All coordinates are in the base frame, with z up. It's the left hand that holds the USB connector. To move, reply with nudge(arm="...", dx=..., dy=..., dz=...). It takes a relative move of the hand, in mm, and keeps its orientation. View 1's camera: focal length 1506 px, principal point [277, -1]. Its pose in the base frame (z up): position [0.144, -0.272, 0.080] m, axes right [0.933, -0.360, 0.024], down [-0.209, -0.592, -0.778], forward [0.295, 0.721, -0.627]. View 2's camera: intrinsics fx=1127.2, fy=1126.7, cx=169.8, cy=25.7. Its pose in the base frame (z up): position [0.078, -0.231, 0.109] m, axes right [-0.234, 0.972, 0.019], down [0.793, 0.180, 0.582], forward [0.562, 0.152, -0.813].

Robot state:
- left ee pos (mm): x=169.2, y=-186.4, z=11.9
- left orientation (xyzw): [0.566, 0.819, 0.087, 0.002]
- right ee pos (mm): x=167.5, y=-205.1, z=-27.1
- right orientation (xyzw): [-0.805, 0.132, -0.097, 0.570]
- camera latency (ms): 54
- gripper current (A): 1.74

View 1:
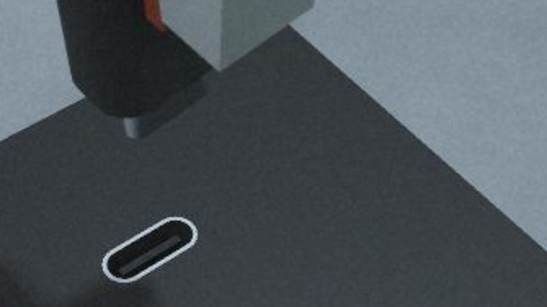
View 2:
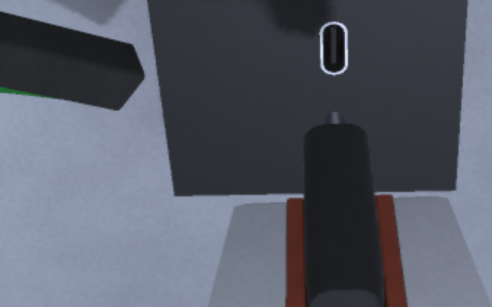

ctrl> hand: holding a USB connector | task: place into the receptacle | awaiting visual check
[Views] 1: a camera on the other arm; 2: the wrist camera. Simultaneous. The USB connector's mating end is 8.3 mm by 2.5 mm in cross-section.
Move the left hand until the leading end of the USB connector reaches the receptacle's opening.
nudge(arm="left", dx=-1.3, dy=2.0, dz=-18.8)
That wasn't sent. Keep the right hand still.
nudge(arm="right", dx=0.0, dy=0.0, dz=0.0)
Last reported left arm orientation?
[0.566, 0.819, 0.087, 0.002]
